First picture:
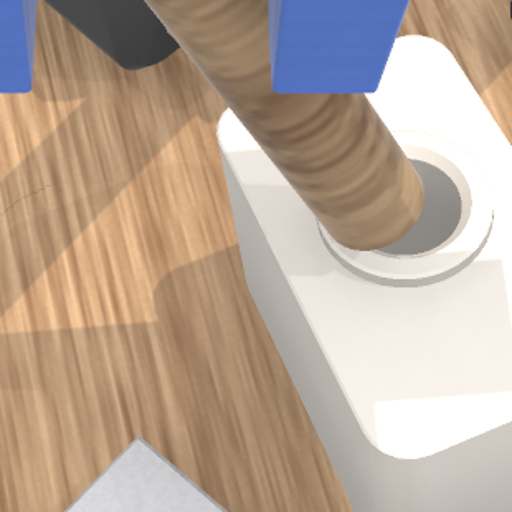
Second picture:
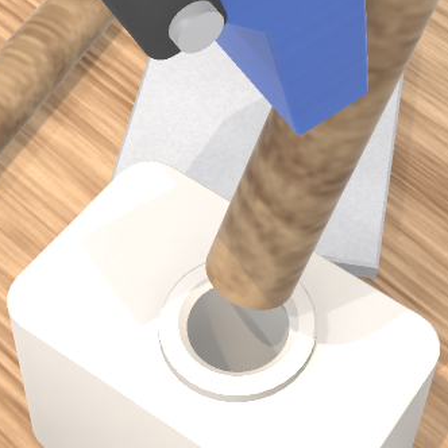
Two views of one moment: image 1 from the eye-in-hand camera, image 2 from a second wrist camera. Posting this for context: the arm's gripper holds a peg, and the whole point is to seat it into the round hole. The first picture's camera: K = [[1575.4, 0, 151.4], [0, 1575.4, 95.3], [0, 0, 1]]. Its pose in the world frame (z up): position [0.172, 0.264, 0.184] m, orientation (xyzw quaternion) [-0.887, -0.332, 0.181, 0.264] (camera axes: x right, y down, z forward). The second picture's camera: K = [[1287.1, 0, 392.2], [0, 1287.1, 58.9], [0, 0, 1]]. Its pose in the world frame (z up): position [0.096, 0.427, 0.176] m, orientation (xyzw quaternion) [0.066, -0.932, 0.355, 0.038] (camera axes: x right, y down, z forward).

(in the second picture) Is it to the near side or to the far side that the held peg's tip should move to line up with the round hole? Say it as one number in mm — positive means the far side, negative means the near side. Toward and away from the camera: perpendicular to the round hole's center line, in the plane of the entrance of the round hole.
-4.6

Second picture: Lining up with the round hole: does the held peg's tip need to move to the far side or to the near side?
Near side

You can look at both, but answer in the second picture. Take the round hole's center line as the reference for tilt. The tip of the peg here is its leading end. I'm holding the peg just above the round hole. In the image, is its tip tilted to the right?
No

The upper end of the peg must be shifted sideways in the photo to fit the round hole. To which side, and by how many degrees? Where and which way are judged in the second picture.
Left, 15°

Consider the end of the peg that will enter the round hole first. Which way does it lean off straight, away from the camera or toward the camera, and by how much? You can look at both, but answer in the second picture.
Toward the camera, 11°
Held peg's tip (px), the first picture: [373, 203]
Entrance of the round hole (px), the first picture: [403, 200]
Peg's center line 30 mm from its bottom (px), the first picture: [268, 59]
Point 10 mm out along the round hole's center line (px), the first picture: [402, 153]
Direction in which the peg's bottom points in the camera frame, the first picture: [0.46, 0.54, 0.71]
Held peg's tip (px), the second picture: [250, 273]
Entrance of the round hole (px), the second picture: [238, 321]
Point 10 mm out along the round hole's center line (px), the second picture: [241, 281]
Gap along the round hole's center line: 4.6 mm
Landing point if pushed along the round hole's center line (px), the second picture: [249, 291]
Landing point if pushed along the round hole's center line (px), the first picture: [374, 224]
